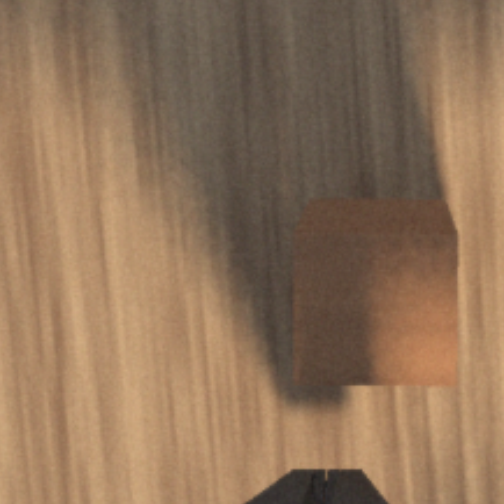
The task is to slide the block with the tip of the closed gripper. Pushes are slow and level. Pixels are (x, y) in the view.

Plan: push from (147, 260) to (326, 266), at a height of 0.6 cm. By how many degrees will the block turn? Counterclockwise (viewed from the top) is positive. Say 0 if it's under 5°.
0
